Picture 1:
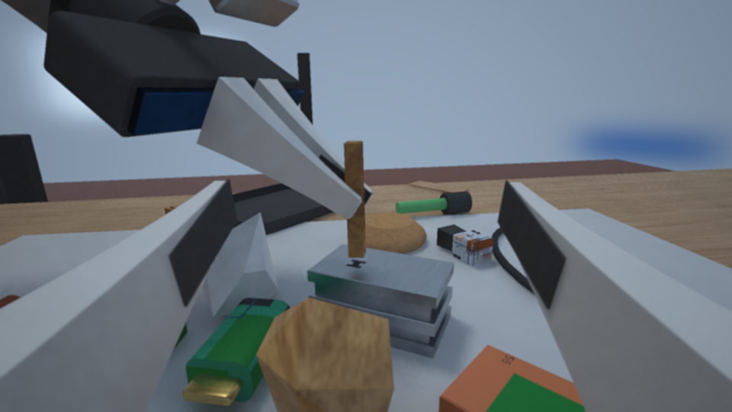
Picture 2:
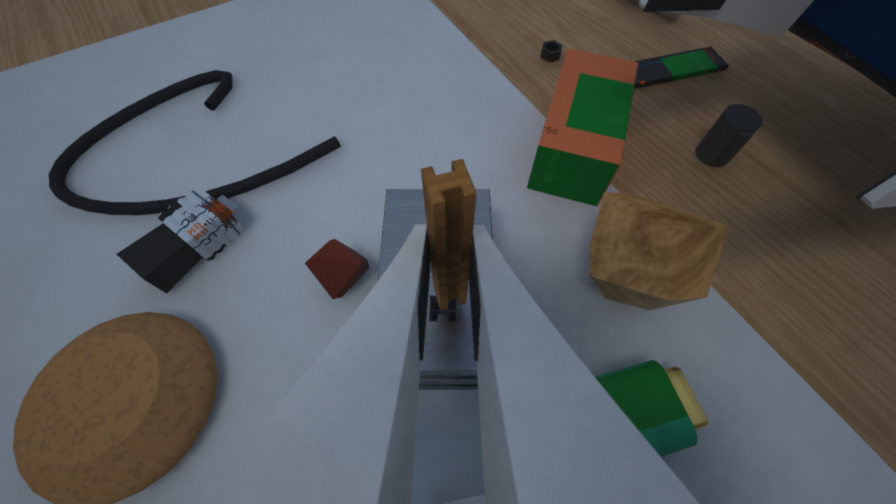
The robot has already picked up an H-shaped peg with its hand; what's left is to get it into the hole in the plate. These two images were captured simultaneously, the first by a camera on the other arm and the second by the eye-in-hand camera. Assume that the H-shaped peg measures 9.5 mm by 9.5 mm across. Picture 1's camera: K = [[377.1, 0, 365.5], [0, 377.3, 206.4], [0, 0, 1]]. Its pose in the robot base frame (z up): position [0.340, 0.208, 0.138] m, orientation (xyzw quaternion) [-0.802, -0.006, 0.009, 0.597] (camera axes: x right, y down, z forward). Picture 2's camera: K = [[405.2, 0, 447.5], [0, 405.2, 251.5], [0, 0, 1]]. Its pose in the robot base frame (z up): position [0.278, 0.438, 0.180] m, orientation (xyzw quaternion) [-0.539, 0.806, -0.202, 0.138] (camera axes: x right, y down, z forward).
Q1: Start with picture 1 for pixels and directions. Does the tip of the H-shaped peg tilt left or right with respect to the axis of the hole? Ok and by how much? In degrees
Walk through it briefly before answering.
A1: Tip at (357, 254)
50 mm back along its center line: (354, 173)
If it were straight, that would be at (356, 173)
The difference has a component of 1.6 px left
At about 1.77 px/mm, that's 1.6 / 1.77 = 0.9 mm
Its back end leans asin(0.9 / 50) = 1° that way, so its tip points right
Answer: Right, 1°
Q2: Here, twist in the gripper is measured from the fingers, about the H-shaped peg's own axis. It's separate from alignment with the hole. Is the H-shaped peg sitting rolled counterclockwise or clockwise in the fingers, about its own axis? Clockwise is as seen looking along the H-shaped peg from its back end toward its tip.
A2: Counterclockwise
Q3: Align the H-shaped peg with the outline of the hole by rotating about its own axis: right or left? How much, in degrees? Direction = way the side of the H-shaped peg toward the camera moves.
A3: Left, 17°
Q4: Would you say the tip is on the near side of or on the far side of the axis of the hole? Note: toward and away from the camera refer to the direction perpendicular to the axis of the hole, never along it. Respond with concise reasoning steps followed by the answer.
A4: Picture 1: tip at (357, 254), hole at (356, 263)
Picture 2: tip at (449, 295), hole at (443, 308)
Let g be the gap along the axis, d the offset away from picture 1's camera, and s the offset to the right in picture 1
s ≈ 0.9 mm
In picture 1 it looks 5.2 mm out along the axis: 0.9 g + 0.43 d = 5.2
In picture 2 it looks 2.5 mm across the axis (right is positive): -0.92 d - 0.39 s = 2.5
Solving: g = 7.3 mm, d = -3.1 mm
Answer: Near side
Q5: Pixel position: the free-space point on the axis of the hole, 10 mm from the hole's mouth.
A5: (355, 248)
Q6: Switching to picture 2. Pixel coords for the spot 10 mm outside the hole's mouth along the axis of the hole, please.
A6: (442, 298)
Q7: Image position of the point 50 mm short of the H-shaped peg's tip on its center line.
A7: (448, 223)
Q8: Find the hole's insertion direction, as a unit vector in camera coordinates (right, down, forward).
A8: [0.00, 0.47, 0.88]
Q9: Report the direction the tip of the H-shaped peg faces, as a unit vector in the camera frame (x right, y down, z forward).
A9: [0.01, 0.46, 0.89]
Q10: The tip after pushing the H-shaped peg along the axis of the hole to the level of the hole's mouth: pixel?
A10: (449, 302)
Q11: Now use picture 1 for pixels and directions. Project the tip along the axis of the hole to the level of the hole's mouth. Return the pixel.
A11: (357, 265)
